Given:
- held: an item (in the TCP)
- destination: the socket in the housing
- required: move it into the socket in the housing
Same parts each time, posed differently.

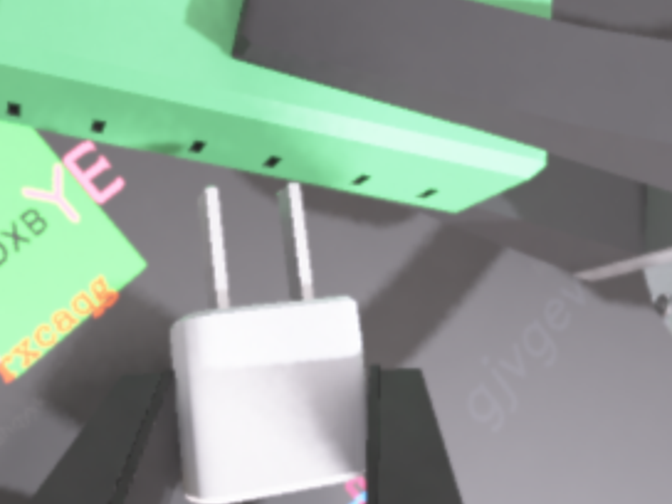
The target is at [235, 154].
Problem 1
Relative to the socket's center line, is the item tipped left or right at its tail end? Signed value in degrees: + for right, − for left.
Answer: +14
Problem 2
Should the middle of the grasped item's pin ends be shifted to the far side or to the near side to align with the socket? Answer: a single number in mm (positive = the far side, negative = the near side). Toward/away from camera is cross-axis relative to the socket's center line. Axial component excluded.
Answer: +10.5
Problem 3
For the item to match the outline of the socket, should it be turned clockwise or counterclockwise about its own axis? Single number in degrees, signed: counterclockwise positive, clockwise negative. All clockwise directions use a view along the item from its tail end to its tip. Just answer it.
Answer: +1
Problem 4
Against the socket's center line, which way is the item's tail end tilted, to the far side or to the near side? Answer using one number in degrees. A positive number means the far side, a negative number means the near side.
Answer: +1

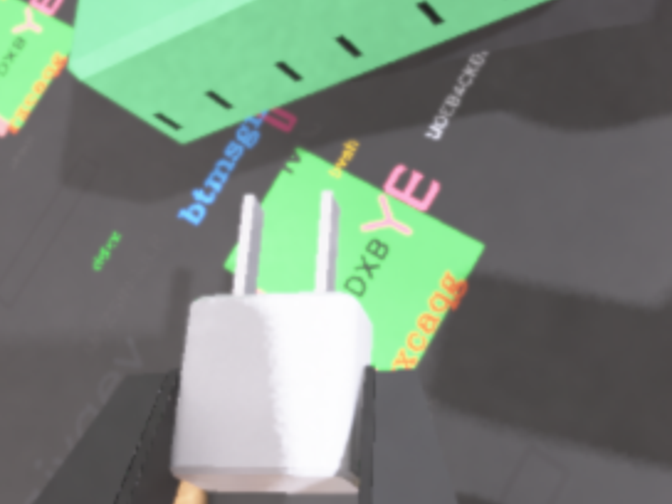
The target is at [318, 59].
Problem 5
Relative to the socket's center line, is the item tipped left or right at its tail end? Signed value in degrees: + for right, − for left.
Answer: -4
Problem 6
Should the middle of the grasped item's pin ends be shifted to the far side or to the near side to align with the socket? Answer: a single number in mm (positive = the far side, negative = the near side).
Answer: -1.2
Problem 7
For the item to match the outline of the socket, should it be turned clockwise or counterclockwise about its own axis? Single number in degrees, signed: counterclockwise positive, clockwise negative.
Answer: +21
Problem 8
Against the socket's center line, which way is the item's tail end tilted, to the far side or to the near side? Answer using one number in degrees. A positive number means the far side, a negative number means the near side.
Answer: +3

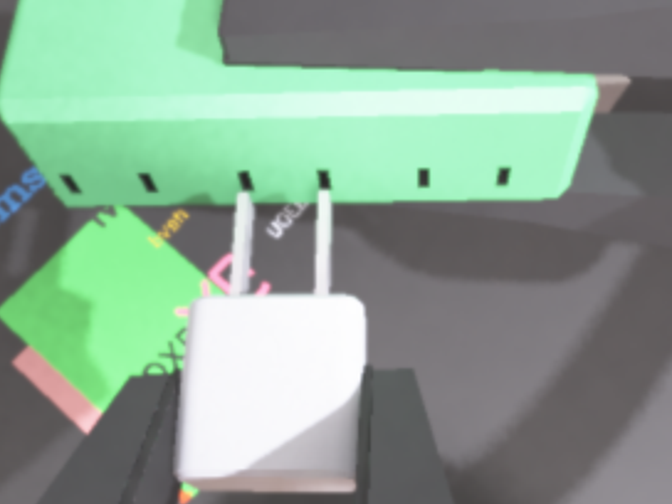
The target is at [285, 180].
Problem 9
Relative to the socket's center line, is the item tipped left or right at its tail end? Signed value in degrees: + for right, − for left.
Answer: 0
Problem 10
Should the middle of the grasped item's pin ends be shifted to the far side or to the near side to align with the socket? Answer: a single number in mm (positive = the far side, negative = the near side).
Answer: 0.0
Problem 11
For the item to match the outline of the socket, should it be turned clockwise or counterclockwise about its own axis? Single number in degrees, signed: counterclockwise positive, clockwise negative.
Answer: 0
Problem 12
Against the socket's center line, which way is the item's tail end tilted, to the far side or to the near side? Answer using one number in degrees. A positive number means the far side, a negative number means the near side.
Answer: +3

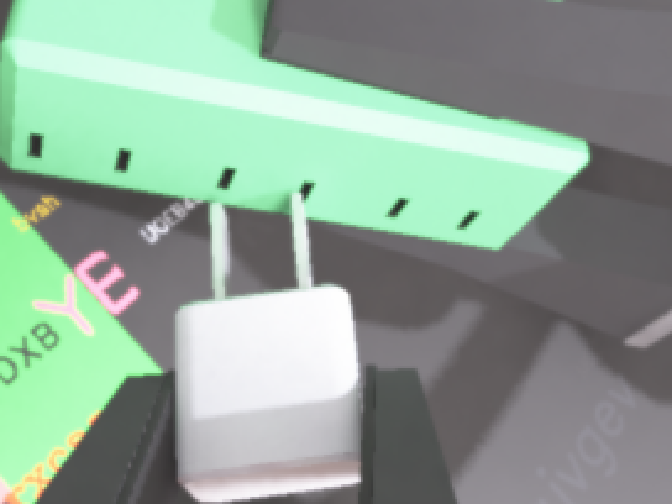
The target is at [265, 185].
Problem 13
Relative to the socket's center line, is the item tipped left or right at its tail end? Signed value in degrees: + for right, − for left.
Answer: +7
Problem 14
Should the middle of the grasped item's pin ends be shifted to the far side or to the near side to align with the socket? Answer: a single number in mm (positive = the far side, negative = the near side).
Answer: -4.6
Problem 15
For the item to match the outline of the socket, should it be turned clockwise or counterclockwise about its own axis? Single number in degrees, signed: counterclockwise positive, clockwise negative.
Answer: -22
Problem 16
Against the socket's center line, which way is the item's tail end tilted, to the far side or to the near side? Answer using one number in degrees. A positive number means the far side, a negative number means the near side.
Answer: +1

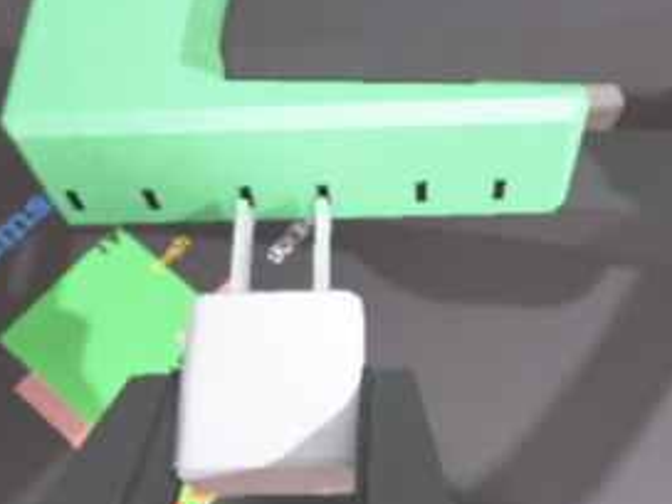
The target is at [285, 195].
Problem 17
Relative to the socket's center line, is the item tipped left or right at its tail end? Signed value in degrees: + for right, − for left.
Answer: 0
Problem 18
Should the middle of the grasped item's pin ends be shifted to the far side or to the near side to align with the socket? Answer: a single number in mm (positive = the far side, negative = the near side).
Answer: 0.0
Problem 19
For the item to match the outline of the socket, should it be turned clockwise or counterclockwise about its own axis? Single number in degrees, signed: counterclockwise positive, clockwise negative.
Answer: 0
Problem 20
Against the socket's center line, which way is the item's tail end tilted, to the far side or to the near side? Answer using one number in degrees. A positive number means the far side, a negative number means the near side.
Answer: 0

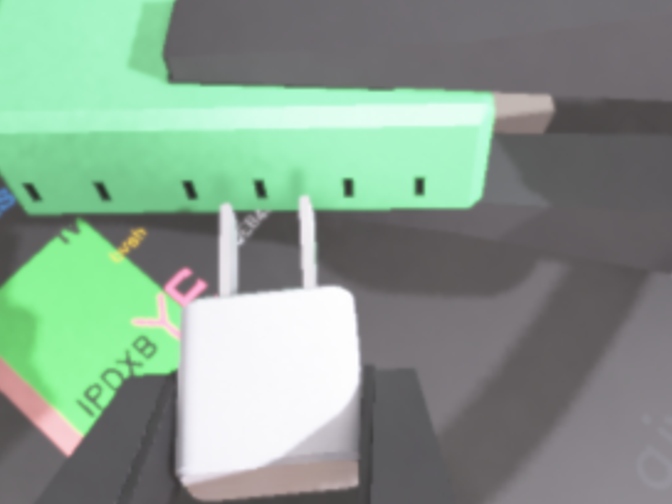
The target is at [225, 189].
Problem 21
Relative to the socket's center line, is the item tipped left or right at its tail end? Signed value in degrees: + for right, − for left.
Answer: +4
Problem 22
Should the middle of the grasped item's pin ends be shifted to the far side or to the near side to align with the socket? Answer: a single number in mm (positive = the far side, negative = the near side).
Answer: +13.1
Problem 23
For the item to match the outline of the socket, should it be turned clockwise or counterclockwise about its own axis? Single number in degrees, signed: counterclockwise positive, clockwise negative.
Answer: -1
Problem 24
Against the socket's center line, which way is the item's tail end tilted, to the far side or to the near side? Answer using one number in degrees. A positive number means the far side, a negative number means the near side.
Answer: -1

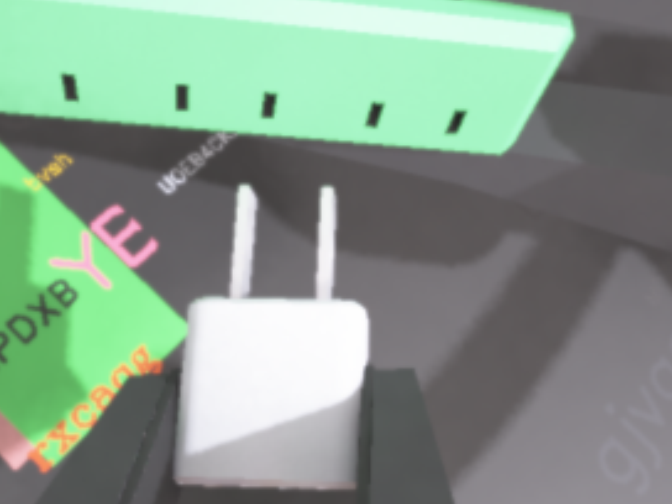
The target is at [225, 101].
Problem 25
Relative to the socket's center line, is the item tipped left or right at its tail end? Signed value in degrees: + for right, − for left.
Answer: -1
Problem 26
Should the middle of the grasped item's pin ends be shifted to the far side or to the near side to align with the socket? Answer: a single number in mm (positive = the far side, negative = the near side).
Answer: -12.4
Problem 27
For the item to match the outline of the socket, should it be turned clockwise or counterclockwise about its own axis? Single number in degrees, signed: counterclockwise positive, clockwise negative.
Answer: -13
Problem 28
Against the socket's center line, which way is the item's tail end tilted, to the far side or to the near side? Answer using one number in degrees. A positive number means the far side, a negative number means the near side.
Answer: +12

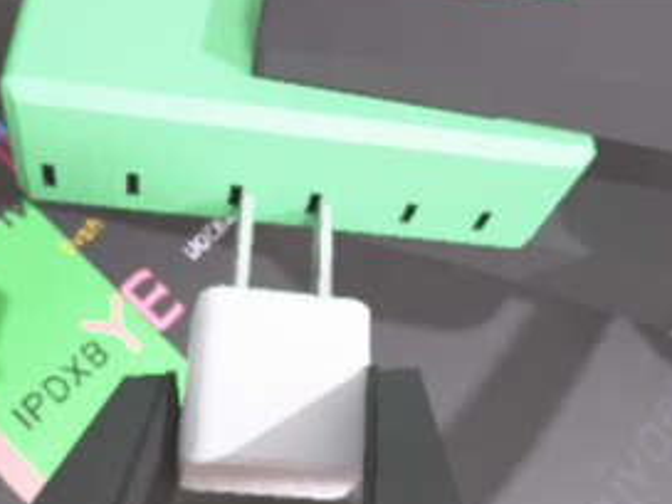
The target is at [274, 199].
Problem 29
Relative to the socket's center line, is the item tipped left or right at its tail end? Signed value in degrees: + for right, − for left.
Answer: 0
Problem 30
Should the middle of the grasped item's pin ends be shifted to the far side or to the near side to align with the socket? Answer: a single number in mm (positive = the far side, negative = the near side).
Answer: -2.1
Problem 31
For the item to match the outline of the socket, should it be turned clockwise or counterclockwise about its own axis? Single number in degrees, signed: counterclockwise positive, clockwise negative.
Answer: +3
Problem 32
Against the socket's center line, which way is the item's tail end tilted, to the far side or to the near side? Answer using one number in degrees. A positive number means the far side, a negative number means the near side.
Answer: 0
